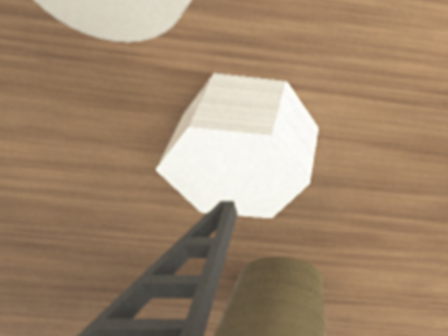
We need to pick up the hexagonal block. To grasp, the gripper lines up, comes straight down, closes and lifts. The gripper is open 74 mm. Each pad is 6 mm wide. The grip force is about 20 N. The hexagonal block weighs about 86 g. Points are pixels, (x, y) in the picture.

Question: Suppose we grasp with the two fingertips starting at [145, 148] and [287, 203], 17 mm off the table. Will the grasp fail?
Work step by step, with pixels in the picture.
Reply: Way in: clear.
The fingers overlap it by 17 mm from their tips.
They meet a corner or a slope.
That's too steep for friction to hold.
Answer: Yes.
